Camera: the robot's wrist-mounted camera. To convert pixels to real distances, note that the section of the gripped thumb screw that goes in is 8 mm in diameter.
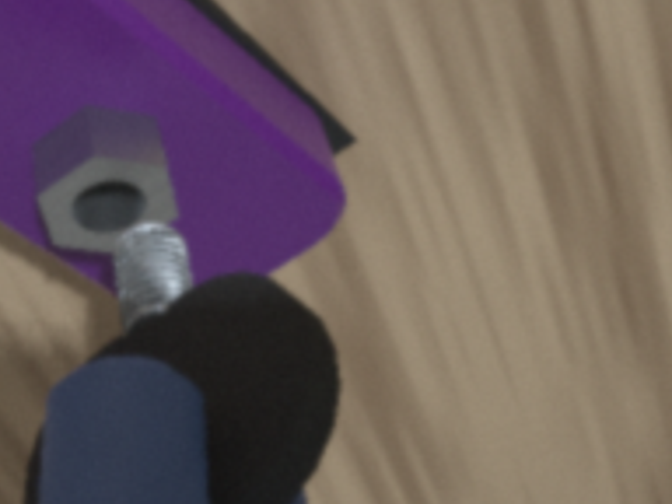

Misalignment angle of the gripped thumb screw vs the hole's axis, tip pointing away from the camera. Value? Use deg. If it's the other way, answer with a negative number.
4
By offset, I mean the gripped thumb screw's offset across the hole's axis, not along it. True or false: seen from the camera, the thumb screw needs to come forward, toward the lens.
False
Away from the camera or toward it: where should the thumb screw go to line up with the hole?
Away from it
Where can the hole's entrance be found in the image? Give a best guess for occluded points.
(109, 207)
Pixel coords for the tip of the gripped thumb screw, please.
(149, 248)
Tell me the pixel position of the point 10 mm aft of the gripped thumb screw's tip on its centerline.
(159, 320)
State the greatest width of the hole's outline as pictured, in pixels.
76 px
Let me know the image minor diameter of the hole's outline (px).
51 px
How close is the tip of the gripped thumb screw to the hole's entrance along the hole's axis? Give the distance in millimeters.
8.2 mm
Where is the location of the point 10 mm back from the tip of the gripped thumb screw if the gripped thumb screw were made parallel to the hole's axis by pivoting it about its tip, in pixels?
(163, 324)
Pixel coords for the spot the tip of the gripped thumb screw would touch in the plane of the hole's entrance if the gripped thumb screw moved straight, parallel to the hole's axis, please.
(138, 192)
